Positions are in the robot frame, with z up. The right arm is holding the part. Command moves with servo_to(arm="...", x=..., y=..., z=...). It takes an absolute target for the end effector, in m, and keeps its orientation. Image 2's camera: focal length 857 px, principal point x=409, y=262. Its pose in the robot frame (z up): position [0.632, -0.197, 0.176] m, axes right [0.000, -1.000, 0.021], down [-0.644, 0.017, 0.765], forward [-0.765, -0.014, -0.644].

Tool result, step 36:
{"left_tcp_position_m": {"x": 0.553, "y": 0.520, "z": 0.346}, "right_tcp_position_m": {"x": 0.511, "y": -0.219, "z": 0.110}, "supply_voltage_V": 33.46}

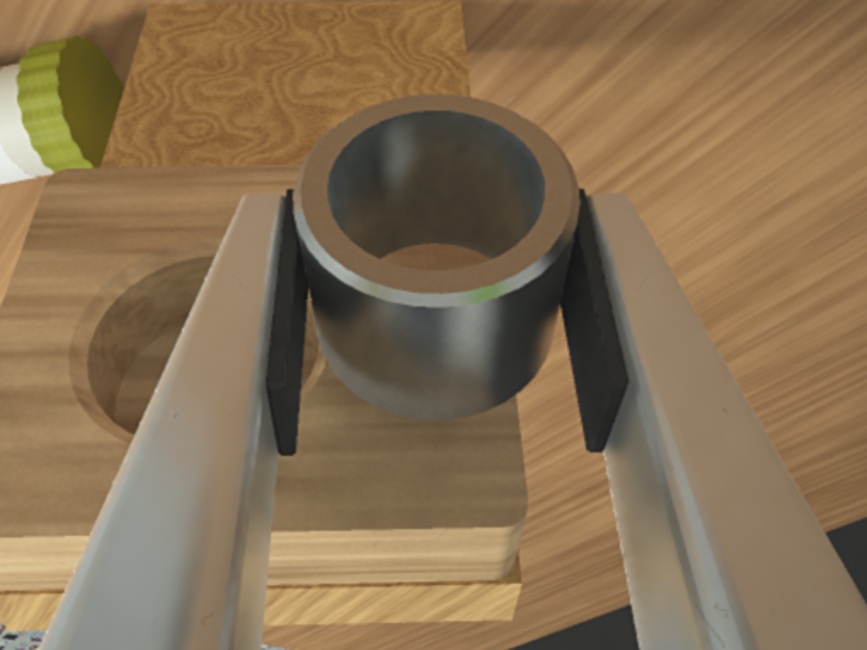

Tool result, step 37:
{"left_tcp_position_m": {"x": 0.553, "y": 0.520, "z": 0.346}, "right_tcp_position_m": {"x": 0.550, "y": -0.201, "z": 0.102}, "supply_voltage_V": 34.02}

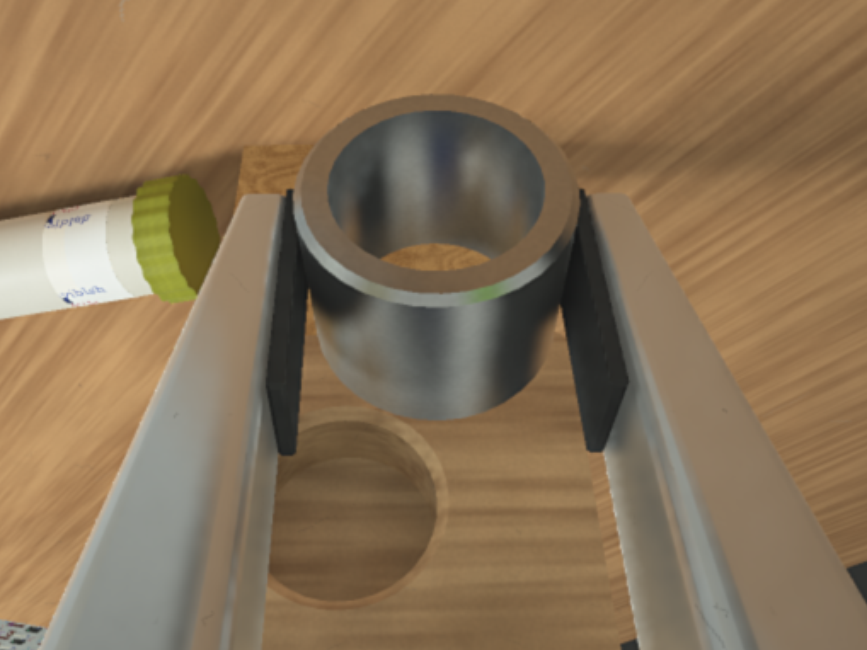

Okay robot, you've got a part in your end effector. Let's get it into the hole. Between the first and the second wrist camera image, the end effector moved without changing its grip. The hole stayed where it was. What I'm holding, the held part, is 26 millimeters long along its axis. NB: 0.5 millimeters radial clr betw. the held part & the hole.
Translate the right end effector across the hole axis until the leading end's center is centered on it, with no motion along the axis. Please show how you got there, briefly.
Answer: Now at {"x": 0.550, "y": -0.201, "z": 0.102}
Move by {"x": 0.000, "y": 0.016, "z": 0.005}
x: 0.550 + 0.000 = 0.550
y: -0.201 + 0.016 = -0.185
z: 0.102 + 0.005 = 0.107
So: servo_to(arm="right", x=0.550, y=-0.185, z=0.107)
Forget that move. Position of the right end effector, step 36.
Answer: {"x": 0.511, "y": -0.219, "z": 0.110}
